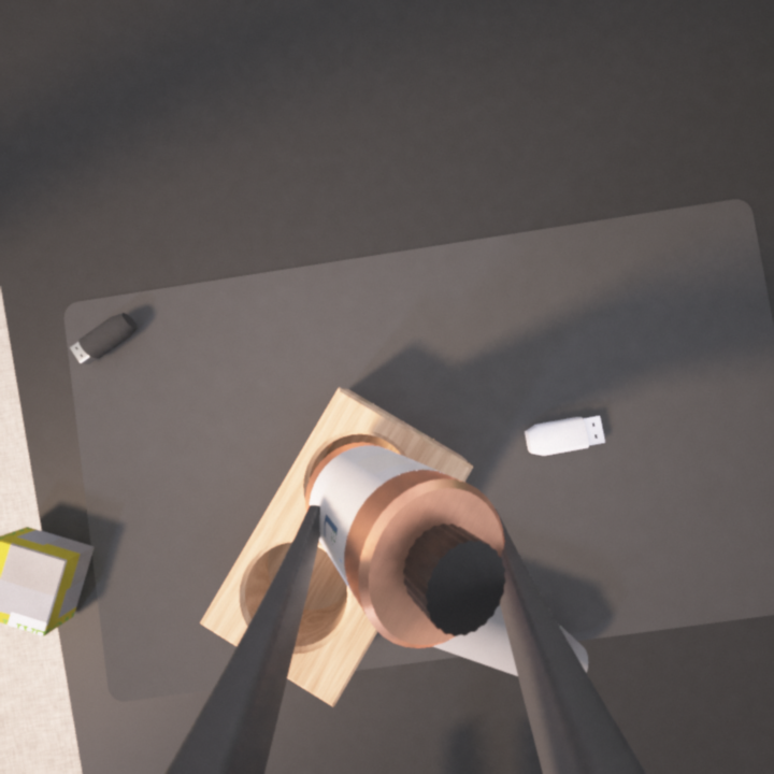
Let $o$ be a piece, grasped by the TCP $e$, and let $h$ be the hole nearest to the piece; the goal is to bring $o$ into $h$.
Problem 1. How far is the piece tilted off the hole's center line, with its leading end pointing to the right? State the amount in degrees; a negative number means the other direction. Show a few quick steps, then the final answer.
Leading end at (357, 494)
50 mm back along its center line: (408, 538)
If it were straight, that would be at (340, 534)
The difference has a component of 67.7 px to the right
At about 3.25 px/mm, that's 67.7 / 3.25 = 20.8 mm
Its back end leans asin(20.8 / 50) = 25° that way, so its leading end points to the left
So: -25
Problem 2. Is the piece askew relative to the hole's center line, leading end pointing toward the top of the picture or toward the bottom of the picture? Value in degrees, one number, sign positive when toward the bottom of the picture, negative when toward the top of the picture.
-3
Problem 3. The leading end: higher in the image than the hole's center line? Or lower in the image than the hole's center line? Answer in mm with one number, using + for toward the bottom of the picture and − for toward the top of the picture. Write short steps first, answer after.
Leading end at (357, 494), hole at (359, 486)
Gap along the axis ≈ 10.3 mm
Pushed straight in, it lands at (359, 489)
Its miss has a component of 2.6 px toward the bottom of the picture
Scale that way ≈ 2.21 px/mm
Offset = 2.6 / 2.21 = 1.2 mm
So: 1.2
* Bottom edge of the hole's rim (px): (359, 538)
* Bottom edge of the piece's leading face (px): (356, 542)
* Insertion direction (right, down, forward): [0.03, 0.03, 1.00]
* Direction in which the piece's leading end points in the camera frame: [-0.39, -0.02, 0.92]
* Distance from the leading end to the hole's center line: 1.2 mm
